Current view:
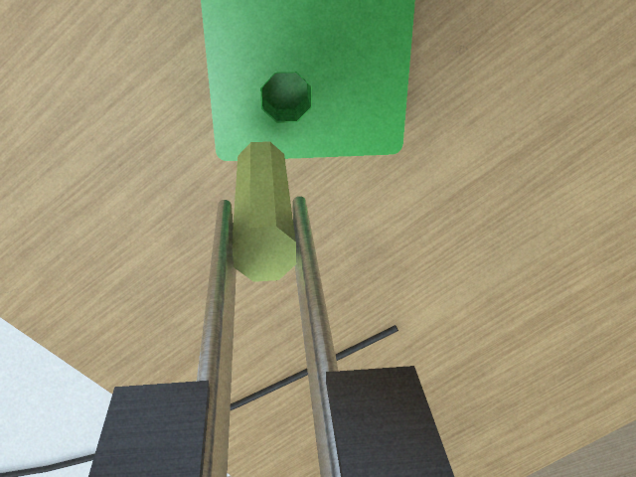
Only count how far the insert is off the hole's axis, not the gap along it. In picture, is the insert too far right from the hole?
No

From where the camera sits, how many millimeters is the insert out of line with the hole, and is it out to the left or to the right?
11.0 mm, to the left

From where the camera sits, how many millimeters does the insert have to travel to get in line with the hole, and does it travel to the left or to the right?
11.0 mm, to the right

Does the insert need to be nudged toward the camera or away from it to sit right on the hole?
Toward it

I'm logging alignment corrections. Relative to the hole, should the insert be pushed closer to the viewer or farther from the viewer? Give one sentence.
It should be pushed closer to the viewer.

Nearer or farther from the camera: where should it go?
nearer
